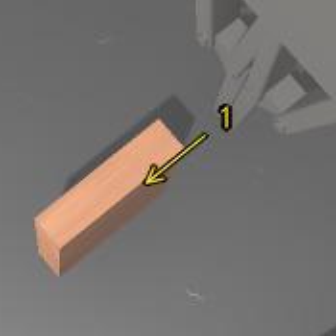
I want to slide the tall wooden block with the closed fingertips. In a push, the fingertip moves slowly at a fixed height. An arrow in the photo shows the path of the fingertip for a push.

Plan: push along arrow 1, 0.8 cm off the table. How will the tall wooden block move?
It slides along with almost no turn.
